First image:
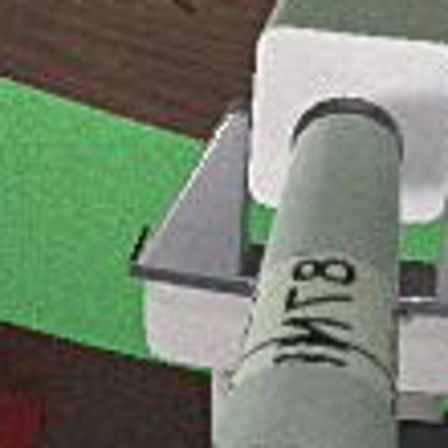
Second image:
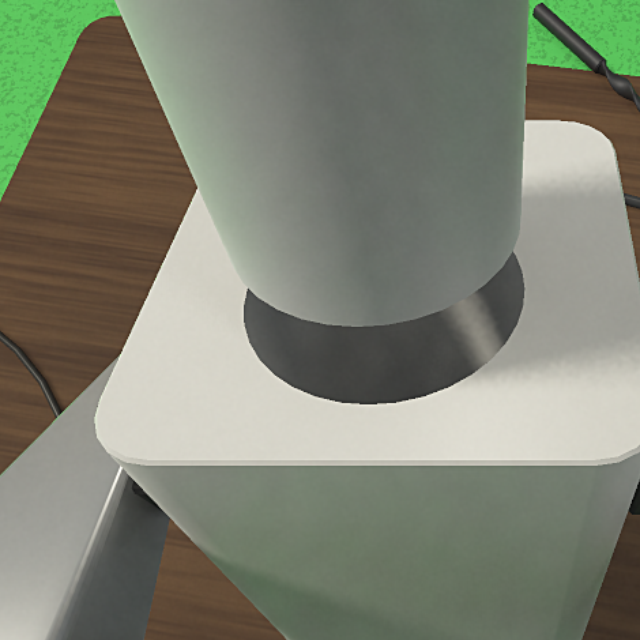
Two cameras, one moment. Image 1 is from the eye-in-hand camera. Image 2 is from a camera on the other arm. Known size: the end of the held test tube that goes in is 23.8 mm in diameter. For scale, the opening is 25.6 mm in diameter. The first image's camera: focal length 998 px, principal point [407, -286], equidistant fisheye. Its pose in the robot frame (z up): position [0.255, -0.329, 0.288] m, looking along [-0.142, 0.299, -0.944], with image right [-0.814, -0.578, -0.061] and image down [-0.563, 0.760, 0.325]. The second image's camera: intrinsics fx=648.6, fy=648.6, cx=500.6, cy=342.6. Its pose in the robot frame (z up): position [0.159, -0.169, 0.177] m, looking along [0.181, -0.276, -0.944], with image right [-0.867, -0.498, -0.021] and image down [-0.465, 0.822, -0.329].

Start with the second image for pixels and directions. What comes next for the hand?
It's lined up and straight, so slide it straight in.
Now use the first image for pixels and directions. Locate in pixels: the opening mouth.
[347, 147]
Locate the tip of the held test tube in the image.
[346, 160]
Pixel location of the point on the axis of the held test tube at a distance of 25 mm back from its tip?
[339, 213]
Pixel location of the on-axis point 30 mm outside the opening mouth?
[337, 208]
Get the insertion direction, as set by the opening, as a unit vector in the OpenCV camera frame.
[0.01, 0.00, 1.00]
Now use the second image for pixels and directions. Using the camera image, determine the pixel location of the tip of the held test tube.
[378, 225]
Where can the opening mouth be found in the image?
[386, 288]
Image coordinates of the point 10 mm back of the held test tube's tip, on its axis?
[358, 118]
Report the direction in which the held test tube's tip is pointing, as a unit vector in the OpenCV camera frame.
[0.00, 0.63, 0.78]
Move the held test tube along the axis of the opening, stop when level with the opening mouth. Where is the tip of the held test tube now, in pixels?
[390, 285]
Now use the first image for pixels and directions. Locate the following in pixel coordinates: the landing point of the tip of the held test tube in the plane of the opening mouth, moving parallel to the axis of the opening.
[348, 146]
